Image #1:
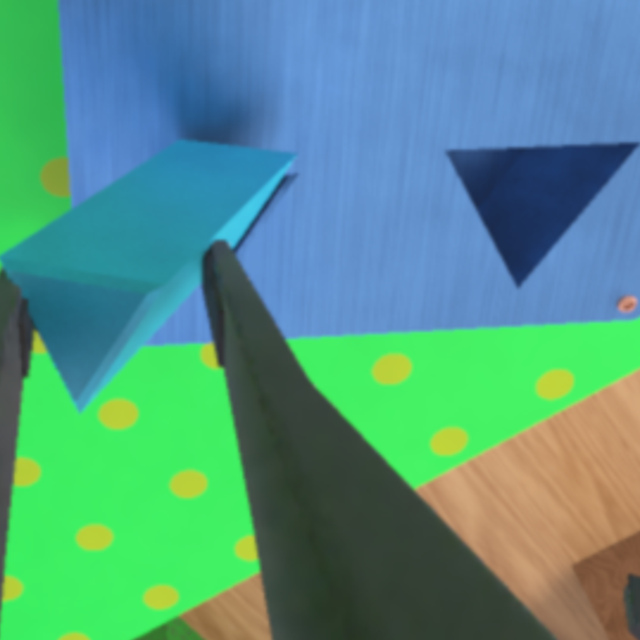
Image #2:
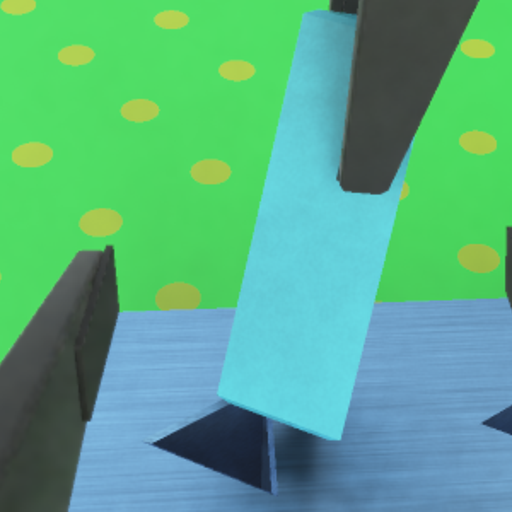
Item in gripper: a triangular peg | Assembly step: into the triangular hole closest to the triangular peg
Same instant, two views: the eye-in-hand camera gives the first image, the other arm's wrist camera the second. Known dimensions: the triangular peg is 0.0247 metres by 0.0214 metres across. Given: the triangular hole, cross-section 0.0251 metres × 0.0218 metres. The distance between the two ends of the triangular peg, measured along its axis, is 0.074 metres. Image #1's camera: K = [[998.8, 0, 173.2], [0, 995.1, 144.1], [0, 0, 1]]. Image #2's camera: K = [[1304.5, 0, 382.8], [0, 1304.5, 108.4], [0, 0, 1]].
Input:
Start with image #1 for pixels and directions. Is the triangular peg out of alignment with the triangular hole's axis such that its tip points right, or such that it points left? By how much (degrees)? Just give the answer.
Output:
Right, 21 degrees
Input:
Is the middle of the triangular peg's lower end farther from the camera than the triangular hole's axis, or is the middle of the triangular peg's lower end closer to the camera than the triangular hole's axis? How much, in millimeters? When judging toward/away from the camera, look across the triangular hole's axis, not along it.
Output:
Closer, 10.9 mm
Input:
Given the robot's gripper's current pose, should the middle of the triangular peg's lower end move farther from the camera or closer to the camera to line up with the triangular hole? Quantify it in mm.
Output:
Farther, 10.9 mm
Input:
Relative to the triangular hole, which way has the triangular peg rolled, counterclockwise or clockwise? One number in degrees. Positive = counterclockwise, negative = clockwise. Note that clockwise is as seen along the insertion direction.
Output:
0
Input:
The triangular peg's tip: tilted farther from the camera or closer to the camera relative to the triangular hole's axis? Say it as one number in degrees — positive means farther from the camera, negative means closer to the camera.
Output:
19
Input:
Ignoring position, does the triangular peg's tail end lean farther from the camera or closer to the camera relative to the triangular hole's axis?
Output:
Closer
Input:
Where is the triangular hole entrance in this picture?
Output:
(230, 210)
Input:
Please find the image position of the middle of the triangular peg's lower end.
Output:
(237, 178)
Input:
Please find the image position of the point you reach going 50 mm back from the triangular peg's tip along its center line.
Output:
(143, 262)
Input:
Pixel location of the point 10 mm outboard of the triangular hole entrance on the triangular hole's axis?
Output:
(236, 235)
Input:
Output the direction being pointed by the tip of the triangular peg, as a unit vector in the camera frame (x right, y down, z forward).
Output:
[0.35, -0.23, 0.91]
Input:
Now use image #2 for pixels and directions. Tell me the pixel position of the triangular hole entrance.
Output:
(229, 436)
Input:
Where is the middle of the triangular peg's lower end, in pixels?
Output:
(291, 411)
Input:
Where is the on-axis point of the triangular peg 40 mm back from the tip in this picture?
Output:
(339, 207)
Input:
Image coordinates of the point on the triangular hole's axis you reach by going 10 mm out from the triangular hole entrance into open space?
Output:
(229, 400)
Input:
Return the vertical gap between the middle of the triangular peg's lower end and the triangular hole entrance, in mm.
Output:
6.7 mm
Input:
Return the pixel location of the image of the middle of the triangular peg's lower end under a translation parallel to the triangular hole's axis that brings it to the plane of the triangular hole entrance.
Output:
(289, 435)
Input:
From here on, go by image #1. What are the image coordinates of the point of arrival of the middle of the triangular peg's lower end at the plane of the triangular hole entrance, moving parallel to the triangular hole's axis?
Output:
(233, 163)
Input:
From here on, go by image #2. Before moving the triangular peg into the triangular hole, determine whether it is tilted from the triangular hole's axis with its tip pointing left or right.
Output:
Left
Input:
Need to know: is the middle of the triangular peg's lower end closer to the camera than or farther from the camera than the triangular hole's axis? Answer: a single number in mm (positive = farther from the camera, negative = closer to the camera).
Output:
0.4
